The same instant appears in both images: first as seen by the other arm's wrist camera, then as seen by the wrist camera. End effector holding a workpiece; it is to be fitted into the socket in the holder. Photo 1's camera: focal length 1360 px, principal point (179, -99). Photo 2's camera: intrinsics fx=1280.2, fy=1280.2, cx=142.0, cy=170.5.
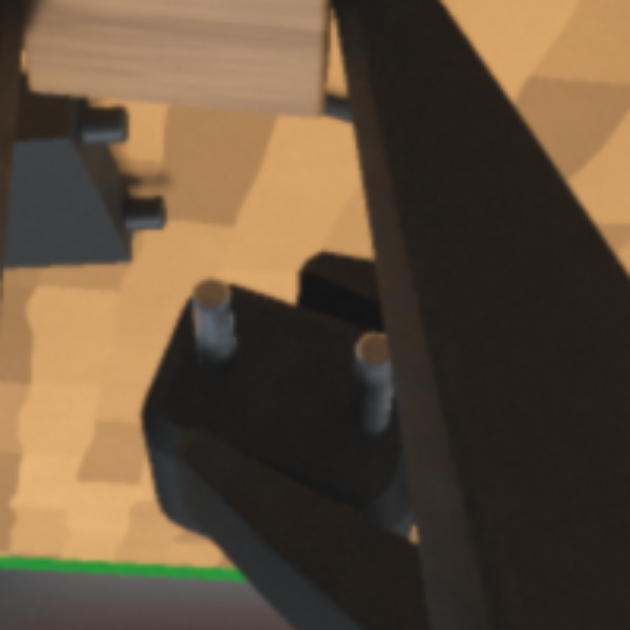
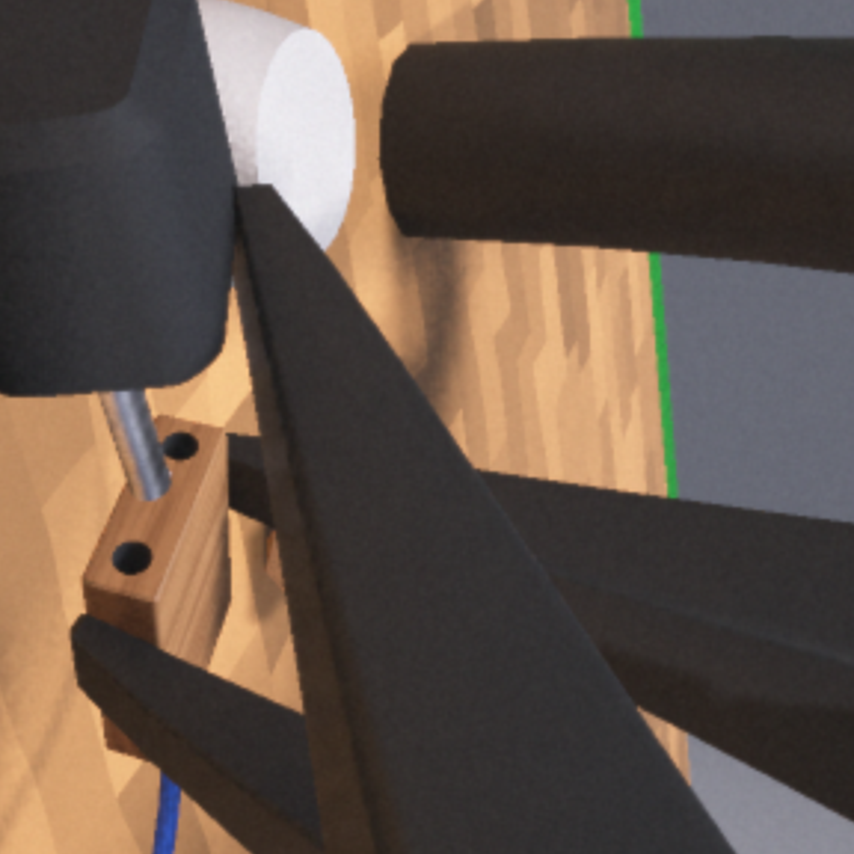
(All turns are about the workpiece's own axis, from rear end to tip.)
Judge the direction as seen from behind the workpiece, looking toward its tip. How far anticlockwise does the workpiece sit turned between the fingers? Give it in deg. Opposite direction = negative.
-10
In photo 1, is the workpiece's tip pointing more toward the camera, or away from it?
toward
